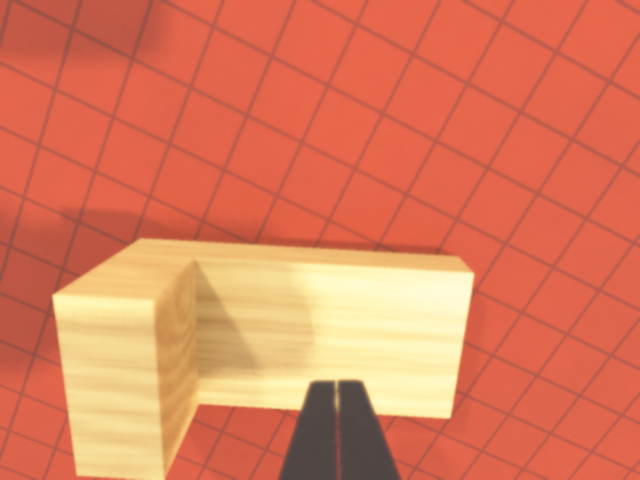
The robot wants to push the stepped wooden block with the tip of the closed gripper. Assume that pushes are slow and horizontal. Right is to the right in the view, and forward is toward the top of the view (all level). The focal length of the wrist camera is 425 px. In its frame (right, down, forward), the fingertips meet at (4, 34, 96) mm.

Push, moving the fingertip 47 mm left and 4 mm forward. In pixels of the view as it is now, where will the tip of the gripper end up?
(128, 373)

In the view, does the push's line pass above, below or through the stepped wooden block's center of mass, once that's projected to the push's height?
Through it

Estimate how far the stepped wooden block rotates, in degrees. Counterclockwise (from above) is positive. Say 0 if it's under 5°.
0
